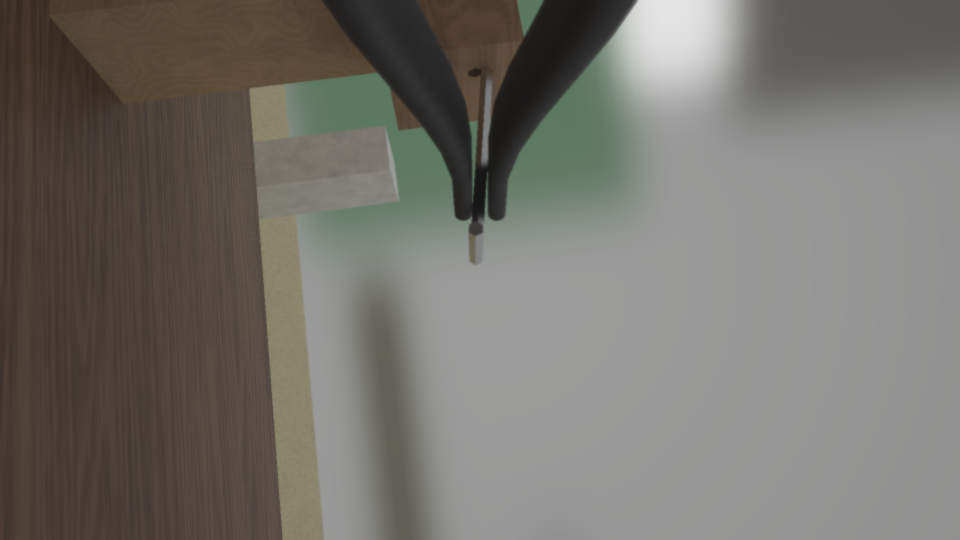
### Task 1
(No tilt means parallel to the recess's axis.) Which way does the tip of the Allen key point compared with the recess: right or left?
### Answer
Right

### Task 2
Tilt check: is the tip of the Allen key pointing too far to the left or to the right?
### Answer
right

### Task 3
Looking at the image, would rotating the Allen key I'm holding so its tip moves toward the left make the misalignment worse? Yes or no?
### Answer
No

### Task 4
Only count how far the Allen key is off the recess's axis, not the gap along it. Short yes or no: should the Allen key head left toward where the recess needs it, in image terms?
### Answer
Yes

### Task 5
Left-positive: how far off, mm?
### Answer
-3 mm
